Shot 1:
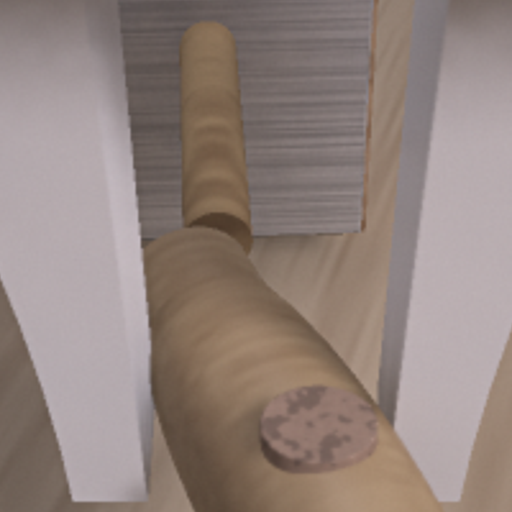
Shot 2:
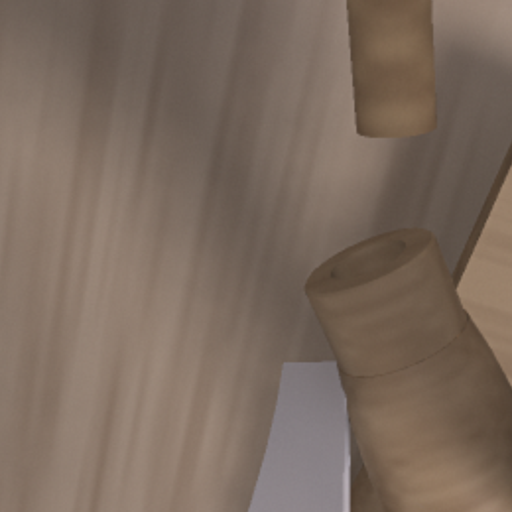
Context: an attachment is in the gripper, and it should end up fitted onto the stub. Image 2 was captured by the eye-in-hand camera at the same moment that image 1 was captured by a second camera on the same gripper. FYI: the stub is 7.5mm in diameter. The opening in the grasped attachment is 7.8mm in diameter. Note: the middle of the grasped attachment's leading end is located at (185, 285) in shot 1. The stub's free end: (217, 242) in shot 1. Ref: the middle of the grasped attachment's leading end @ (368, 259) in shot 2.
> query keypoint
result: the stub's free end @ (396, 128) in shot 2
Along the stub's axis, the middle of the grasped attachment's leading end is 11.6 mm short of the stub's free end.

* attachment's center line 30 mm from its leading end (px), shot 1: (297, 478)
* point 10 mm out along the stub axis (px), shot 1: (220, 297)
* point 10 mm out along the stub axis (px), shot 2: (402, 231)
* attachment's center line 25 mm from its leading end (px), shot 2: (456, 468)
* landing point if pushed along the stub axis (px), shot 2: (358, 138)
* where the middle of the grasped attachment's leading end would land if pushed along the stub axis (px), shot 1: (183, 221)
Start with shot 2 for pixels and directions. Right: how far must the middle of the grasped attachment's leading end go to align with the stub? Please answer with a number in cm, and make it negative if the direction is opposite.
+0.35
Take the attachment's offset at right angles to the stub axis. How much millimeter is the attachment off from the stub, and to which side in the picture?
3.5 mm to the left
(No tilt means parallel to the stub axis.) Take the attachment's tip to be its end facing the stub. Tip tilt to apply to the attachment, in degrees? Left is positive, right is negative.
-17.7°
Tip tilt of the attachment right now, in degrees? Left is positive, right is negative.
+17.7°
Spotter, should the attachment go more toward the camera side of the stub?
No
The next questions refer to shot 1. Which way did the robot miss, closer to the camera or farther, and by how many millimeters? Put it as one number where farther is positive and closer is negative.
-2.8 mm
